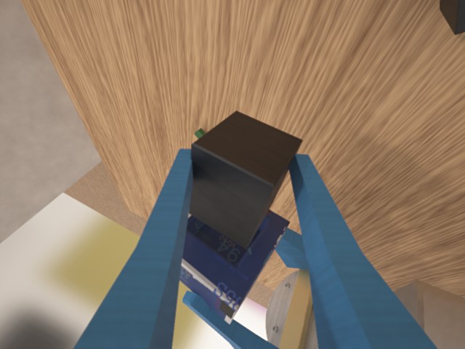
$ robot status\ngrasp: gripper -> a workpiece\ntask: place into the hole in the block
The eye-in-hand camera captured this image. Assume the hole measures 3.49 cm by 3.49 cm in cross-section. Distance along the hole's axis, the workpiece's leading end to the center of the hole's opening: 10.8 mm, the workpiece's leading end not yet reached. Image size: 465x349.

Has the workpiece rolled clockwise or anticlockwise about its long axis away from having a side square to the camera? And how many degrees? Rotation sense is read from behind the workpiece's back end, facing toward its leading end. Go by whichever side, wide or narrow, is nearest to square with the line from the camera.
17° clockwise

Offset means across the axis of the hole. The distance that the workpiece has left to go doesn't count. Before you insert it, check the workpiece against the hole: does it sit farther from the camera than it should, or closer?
Farther

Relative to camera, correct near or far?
Near

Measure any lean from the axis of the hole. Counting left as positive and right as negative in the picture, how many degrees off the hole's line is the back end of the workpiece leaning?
-2°

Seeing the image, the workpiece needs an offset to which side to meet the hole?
The left

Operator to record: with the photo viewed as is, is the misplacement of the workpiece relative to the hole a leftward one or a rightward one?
Rightward

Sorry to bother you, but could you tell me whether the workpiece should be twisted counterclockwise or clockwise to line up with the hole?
Clockwise

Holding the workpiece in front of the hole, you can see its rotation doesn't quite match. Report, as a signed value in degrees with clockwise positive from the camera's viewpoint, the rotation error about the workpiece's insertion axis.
-5 degrees

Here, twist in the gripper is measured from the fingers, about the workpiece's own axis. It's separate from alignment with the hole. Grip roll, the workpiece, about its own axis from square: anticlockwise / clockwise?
Clockwise

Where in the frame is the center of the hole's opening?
(228, 222)

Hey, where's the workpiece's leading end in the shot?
(233, 208)

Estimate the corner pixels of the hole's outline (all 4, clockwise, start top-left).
(184, 225), (222, 190), (269, 219), (236, 264)

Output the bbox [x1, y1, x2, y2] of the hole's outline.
[184, 190, 269, 264]

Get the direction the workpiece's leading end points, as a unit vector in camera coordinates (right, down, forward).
[-0.16, 0.69, 0.70]

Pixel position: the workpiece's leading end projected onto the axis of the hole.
(230, 210)

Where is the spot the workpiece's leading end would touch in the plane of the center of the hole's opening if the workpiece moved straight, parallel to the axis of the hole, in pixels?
(230, 219)

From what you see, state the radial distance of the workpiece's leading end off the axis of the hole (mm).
2.2
